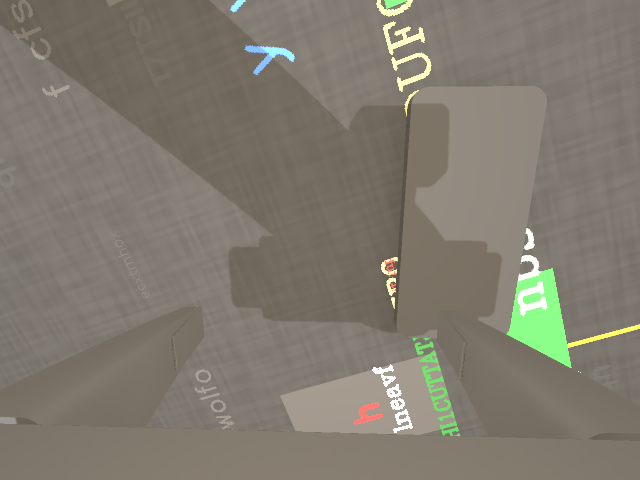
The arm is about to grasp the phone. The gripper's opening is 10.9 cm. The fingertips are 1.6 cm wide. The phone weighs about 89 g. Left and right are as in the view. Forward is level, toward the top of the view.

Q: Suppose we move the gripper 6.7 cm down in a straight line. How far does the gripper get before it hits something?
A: About 6.1 cm
